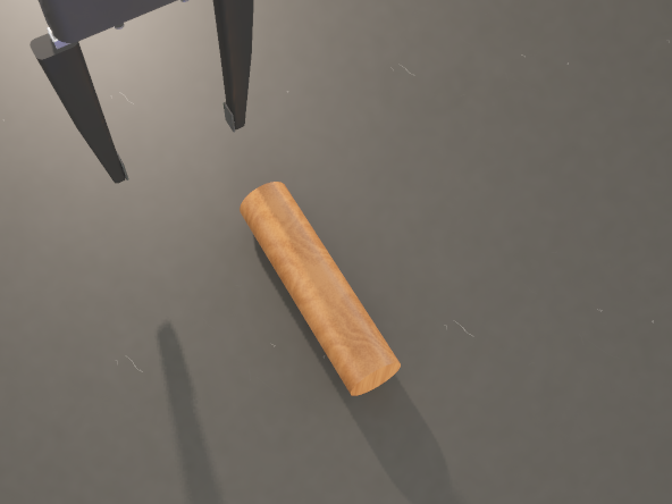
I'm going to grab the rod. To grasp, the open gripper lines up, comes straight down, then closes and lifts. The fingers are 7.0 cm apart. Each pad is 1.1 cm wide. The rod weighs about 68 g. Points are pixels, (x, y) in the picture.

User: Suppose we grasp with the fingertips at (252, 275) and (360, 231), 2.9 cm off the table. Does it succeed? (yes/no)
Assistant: no
